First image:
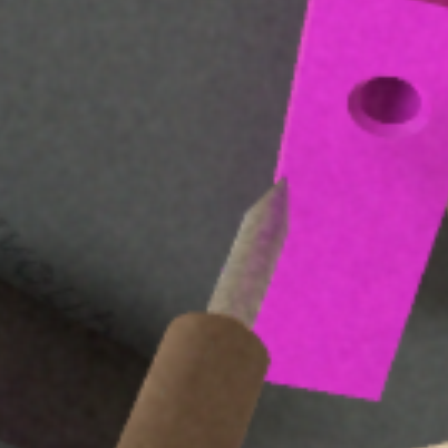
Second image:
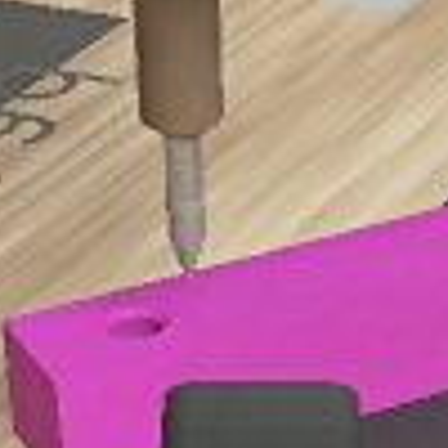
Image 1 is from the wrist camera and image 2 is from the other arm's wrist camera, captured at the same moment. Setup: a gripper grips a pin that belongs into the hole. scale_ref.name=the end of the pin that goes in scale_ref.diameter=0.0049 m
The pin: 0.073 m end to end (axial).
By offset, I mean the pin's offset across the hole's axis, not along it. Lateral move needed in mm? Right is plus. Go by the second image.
-8 mm

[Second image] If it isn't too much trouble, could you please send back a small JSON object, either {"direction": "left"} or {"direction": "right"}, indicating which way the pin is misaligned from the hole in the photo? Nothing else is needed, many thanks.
{"direction": "right"}

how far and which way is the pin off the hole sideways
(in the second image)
8 mm right

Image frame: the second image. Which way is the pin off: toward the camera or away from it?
Toward the camera, 8 mm.

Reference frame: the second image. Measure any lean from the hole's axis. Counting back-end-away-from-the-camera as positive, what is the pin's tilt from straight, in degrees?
-10 degrees

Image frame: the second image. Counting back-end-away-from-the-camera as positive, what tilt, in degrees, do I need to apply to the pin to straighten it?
10 degrees
